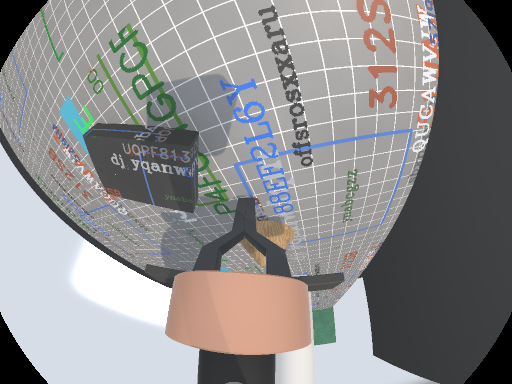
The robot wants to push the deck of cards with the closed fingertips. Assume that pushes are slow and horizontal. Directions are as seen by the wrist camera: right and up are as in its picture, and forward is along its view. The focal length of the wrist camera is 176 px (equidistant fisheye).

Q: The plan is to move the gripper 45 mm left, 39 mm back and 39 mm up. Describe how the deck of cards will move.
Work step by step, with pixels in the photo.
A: The push goes from [246, 202] to [172, 143].
In the photo, it goes mostly left.
The center of mass is at [140, 168]. Projected to the push's height, it's at [143, 164].
The push's line passes above the center of mass.
Pushing left, above the center of mass, turns it counterclockwise.
Answer: It slides, and turns counterclockwise by about 25° (seen from above).

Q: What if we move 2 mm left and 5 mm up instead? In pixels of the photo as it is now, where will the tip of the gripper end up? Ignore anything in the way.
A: [244, 196]
